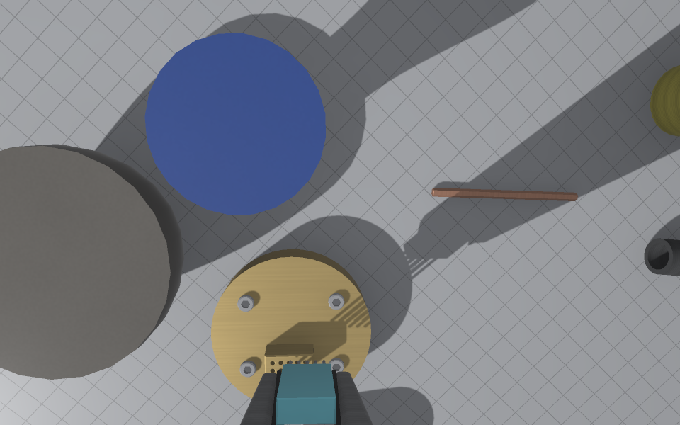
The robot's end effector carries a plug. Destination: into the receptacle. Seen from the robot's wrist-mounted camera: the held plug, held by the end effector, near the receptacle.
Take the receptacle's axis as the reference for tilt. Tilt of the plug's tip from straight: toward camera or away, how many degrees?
Away, 10°
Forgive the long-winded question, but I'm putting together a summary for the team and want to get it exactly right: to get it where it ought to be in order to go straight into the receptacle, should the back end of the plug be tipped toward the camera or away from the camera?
Away
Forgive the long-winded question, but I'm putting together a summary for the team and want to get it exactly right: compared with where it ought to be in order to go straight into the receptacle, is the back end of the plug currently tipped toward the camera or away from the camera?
Toward
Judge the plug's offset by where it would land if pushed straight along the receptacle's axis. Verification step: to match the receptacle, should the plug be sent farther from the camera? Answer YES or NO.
YES
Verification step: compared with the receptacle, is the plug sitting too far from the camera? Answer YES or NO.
NO
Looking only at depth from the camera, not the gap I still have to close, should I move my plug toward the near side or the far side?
Toward the far side.
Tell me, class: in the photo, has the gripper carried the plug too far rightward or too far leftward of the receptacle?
It has carried it too far rightward.
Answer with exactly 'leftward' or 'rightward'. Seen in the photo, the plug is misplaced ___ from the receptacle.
rightward
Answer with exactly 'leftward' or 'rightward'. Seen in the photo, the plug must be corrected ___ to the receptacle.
leftward
